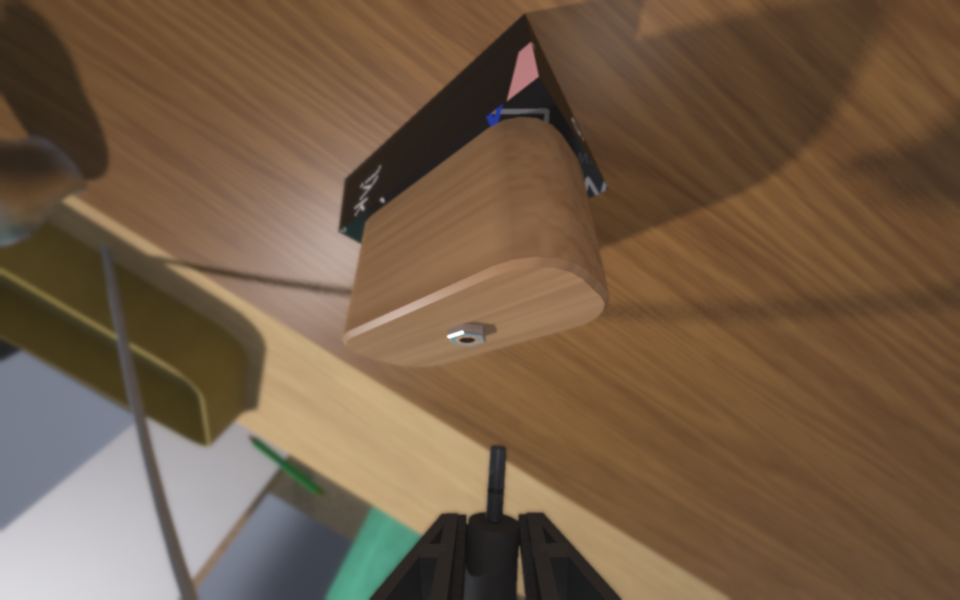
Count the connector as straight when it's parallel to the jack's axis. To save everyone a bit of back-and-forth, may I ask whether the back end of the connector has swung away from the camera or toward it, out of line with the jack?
Away
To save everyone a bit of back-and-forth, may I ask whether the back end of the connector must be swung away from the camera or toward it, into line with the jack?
Toward
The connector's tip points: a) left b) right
b
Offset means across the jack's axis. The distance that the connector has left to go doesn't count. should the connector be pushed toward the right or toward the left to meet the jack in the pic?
toward the left
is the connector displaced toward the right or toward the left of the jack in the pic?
toward the right
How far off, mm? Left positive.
-6.8 mm
